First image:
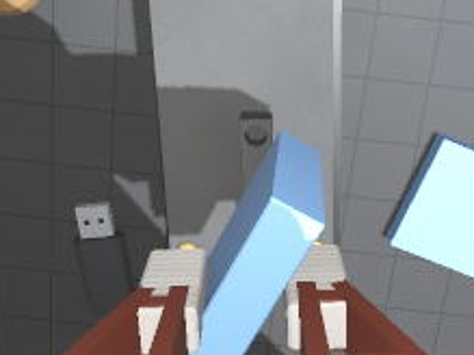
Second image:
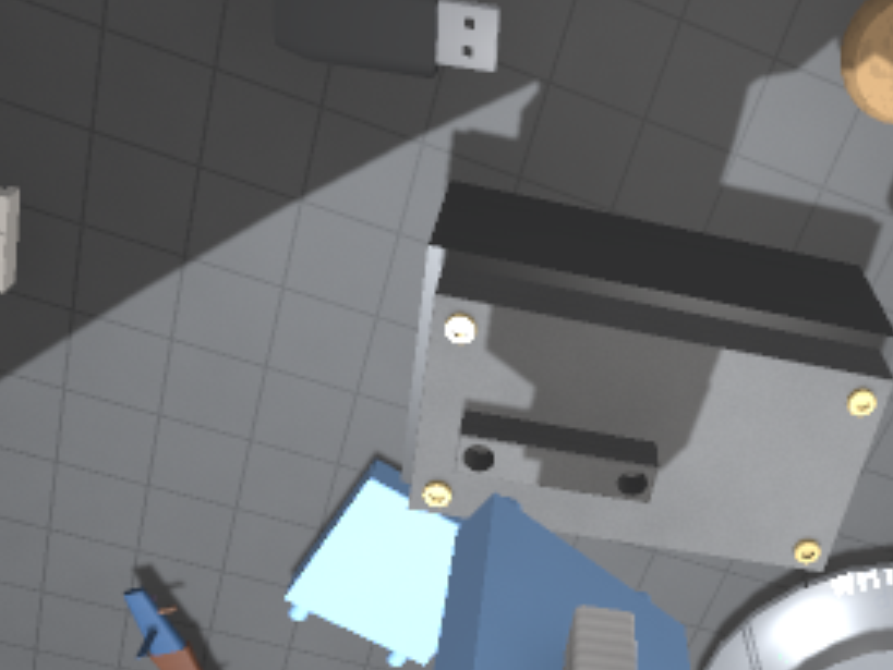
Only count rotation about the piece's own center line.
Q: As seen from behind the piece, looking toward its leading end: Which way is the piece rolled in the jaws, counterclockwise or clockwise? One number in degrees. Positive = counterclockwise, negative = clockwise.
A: -30.5
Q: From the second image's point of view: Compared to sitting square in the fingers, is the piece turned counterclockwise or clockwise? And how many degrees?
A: 30.5° clockwise
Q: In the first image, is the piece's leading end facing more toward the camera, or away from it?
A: away
